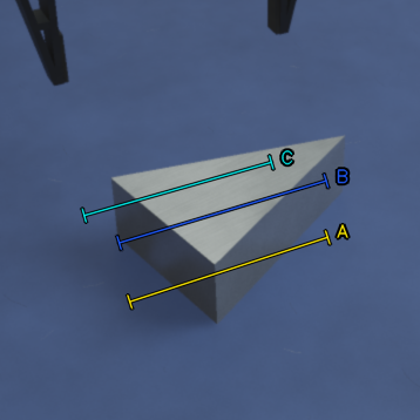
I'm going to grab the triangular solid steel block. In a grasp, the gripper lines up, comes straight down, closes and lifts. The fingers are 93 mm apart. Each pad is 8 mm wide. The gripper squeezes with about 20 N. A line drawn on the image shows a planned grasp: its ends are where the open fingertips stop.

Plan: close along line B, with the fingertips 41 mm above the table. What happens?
The fingers miss it, and close on air.
